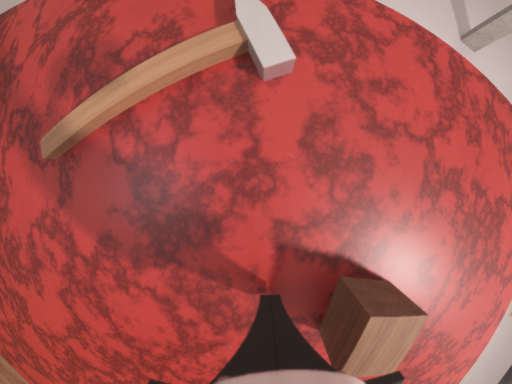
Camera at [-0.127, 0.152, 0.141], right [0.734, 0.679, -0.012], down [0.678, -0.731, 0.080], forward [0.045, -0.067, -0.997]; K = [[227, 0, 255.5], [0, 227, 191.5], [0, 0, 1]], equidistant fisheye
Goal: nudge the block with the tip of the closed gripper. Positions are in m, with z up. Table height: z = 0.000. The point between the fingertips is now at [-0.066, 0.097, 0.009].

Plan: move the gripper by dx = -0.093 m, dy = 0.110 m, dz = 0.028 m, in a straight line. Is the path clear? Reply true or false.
true

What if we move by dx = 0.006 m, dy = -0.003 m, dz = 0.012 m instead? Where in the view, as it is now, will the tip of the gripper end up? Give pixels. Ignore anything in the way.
[274, 318]

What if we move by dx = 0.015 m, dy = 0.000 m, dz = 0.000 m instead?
[285, 312]

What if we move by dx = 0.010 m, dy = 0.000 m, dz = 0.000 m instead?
[280, 308]
